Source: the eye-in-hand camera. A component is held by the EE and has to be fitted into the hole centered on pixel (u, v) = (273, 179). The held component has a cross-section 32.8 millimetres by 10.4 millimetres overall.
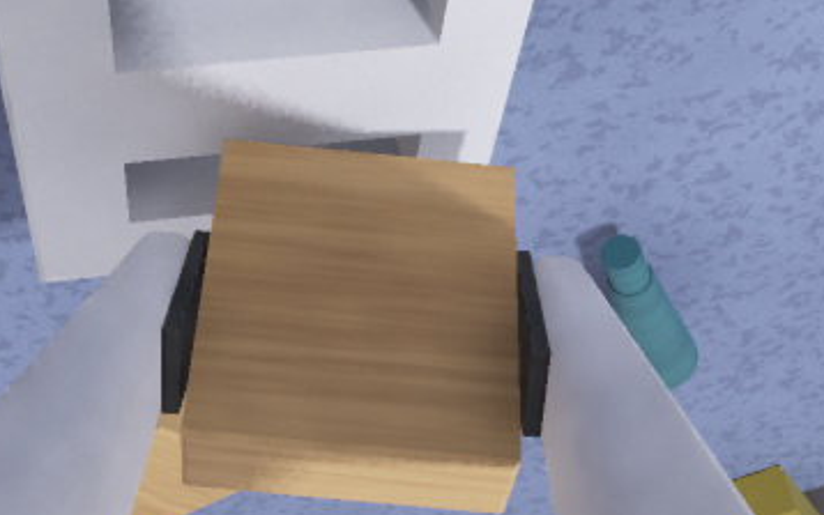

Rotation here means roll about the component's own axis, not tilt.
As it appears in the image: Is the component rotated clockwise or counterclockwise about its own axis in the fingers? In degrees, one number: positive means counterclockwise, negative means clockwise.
-3

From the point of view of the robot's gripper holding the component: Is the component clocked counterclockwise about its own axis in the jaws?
no

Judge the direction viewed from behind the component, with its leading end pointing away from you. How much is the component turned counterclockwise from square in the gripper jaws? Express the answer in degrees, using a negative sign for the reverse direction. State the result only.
-3

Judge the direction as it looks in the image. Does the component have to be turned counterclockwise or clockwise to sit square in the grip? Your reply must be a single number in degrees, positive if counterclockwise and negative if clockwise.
+3
